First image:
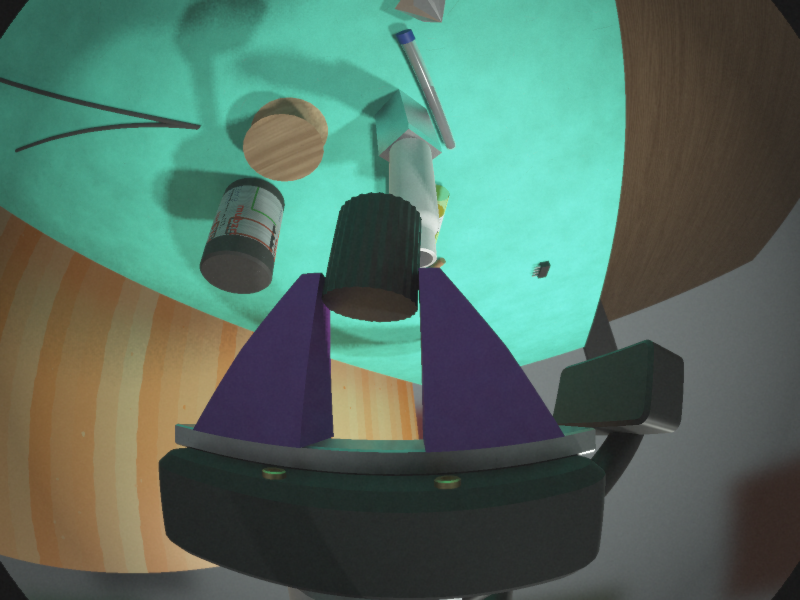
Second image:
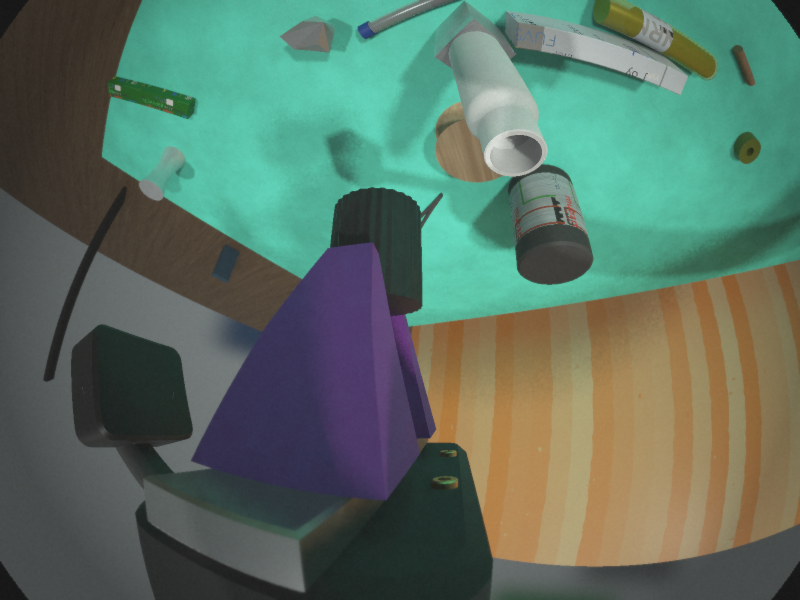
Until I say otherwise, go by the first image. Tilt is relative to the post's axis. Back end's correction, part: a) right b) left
a
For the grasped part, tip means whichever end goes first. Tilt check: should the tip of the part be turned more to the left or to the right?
left
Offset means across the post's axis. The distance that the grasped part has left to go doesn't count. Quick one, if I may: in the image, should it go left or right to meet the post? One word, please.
right
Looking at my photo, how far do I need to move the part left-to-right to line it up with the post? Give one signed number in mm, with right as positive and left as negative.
+13.1 mm
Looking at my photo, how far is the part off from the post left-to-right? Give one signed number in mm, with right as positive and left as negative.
-13.1 mm
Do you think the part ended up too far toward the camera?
Yes
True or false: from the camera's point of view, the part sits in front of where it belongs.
True
